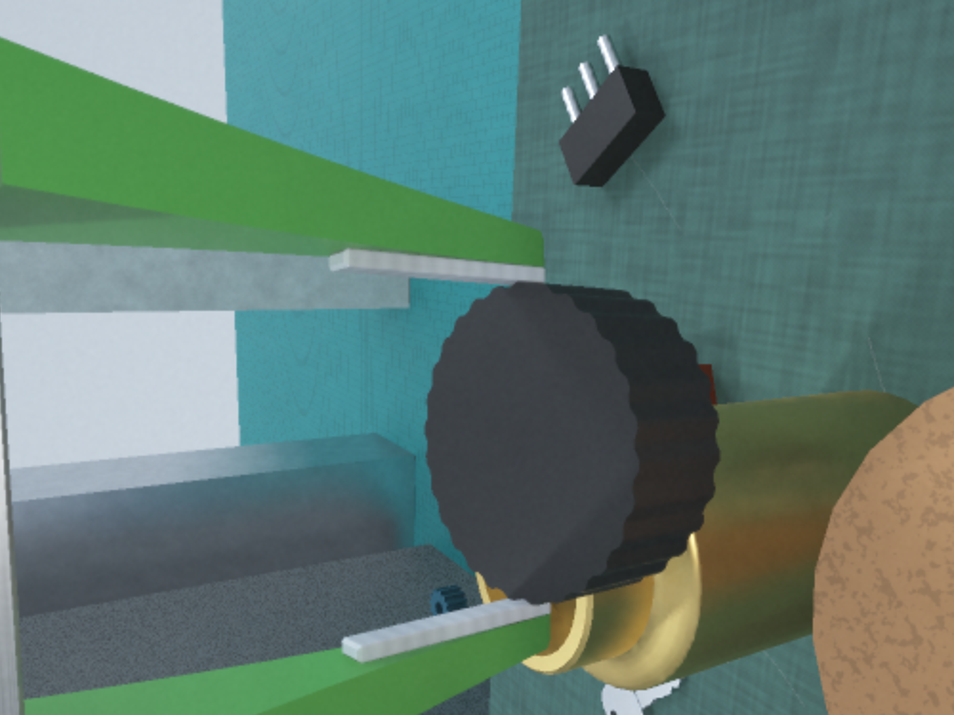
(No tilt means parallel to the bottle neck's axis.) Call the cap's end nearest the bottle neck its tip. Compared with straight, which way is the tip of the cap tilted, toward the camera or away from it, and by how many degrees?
Away from the camera, 8°
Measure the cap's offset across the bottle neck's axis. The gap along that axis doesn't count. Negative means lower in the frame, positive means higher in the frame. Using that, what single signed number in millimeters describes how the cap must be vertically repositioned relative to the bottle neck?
-20.8 mm
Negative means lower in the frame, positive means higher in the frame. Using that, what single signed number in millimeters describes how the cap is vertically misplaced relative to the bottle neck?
+20.8 mm
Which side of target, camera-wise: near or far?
Near.
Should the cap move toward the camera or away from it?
away
